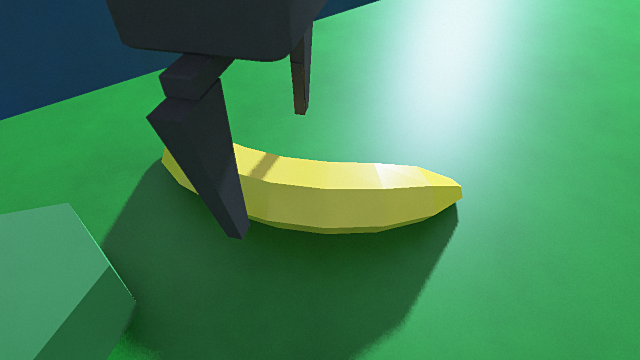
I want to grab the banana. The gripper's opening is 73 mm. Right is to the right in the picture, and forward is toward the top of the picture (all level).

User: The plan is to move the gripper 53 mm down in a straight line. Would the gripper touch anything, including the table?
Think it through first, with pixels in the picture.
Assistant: Path of the gripper's tip: (276, 161) to (285, 238)
Height above the table: 34 mm to -19 mm
After 36 mm, a finger hits the table at (261, 279).
Answer: Yes.
